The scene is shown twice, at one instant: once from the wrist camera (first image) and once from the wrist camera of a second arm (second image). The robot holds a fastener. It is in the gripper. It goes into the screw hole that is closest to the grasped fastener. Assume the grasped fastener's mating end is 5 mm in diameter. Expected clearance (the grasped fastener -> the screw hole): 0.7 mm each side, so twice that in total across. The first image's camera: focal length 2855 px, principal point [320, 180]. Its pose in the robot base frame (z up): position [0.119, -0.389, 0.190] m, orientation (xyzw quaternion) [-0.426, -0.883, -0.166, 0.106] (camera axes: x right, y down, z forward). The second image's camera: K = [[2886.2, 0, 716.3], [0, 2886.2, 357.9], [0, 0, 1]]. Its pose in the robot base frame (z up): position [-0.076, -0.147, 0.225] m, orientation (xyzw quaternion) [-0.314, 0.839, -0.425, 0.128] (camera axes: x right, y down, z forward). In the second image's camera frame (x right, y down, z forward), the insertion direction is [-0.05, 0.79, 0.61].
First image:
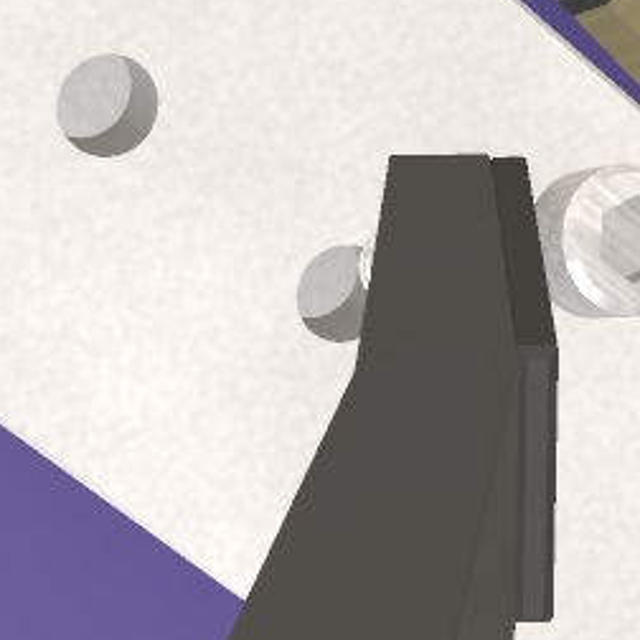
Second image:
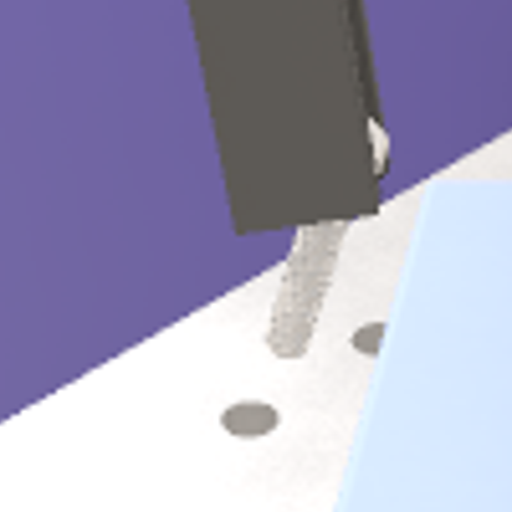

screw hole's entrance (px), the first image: [344, 293]
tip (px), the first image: [394, 266]
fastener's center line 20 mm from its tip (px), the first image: [544, 249]
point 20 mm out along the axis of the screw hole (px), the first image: [462, 377]
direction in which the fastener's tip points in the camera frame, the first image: [-0.38, 0.07, 0.92]
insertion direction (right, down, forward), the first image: [-0.33, -0.20, 0.92]
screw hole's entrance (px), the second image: [250, 419]
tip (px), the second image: [285, 344]
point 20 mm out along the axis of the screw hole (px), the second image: [241, 272]
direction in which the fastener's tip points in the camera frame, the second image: [-0.32, 0.72, 0.62]
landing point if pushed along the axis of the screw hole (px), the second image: [289, 418]
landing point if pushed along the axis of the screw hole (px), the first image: [337, 229]

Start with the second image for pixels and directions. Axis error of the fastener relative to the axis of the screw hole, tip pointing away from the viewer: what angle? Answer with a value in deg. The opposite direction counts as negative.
6

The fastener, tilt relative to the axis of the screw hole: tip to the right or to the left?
left

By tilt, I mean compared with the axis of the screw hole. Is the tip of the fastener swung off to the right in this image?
No.

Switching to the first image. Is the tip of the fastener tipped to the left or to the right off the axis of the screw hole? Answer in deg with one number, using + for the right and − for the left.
-4

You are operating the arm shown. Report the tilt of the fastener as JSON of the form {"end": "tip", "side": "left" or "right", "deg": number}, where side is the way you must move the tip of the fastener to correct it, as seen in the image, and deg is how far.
{"end": "tip", "side": "right", "deg": 4}
